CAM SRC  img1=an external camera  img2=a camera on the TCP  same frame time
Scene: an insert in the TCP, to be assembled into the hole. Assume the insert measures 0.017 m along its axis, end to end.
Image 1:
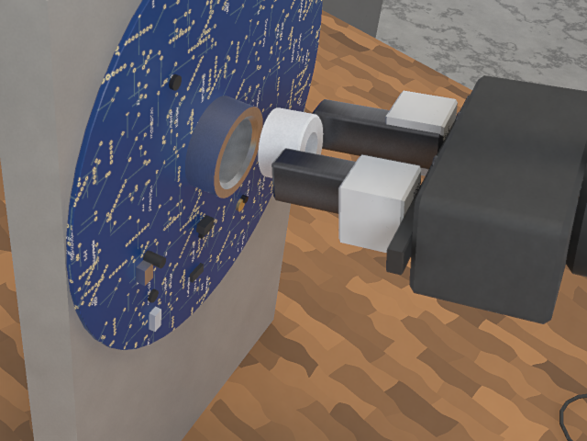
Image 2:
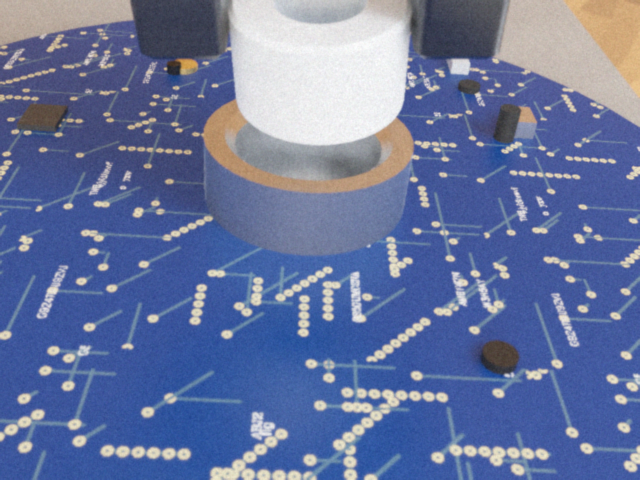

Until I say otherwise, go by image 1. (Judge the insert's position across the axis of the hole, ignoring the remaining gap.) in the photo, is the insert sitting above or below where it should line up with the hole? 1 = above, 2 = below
1

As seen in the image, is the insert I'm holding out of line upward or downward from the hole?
upward

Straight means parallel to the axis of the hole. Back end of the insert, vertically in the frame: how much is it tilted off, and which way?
10°, up

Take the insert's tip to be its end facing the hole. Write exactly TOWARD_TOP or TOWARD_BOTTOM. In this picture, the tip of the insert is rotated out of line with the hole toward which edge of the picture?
TOWARD_BOTTOM

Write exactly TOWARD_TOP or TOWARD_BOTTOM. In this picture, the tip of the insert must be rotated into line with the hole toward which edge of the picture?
TOWARD_TOP

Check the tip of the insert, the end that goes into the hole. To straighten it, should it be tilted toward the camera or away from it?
Toward the camera

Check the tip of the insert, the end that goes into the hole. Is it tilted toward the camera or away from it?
Away from it

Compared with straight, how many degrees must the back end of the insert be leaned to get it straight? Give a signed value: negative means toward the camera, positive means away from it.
+2°

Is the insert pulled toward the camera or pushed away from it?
pulled

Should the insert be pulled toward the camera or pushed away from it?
pushed

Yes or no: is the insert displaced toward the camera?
Yes
